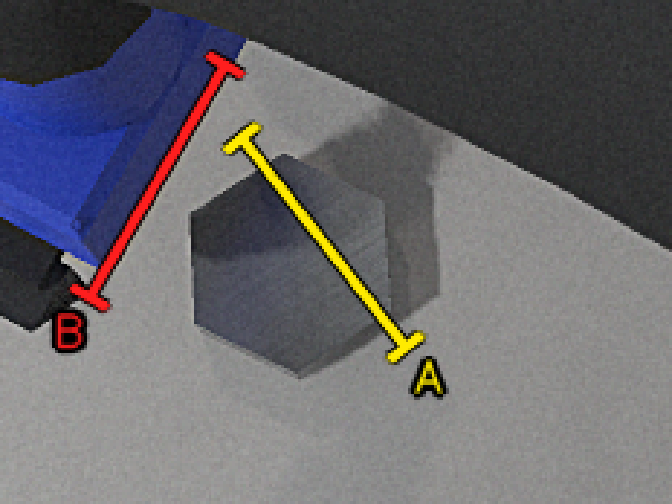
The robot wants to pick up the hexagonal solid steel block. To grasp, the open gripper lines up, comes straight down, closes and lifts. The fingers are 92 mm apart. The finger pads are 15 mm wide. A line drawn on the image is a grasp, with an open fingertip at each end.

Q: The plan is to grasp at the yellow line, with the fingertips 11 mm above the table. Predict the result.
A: It's held firmly, and lifts cleanly.
